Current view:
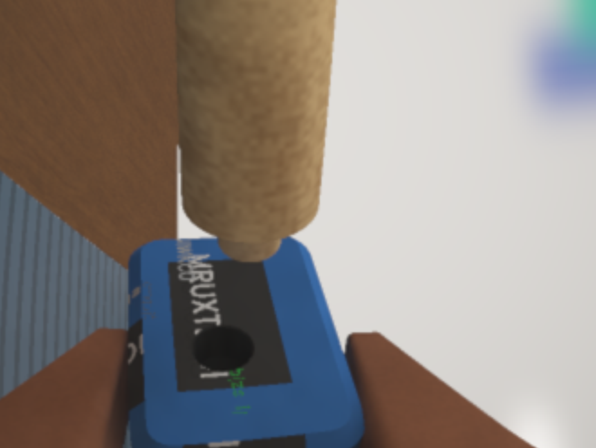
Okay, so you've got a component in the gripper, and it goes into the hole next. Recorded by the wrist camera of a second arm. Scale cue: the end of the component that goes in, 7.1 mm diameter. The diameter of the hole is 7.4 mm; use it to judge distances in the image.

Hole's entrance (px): (222, 347)
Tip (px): (249, 242)
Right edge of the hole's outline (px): (252, 348)
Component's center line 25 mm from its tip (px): (254, 34)
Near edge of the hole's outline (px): (221, 370)
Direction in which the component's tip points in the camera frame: [-0.02, 0.89, 0.46]
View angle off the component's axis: 51°
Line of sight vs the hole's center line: 41°
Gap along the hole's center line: 14.0 mm
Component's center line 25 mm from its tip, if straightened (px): (260, 35)
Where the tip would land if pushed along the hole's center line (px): (244, 326)
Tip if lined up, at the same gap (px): (224, 263)

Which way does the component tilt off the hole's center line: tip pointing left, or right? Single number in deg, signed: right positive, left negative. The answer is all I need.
1

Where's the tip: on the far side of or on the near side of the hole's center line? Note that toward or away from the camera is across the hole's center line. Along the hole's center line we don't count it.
Far side

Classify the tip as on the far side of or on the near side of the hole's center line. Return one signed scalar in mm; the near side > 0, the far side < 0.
-3.7

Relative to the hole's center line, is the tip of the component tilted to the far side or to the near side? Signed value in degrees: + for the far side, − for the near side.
-1

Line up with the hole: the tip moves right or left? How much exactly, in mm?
Left, 2.7 mm
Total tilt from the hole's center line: 1°
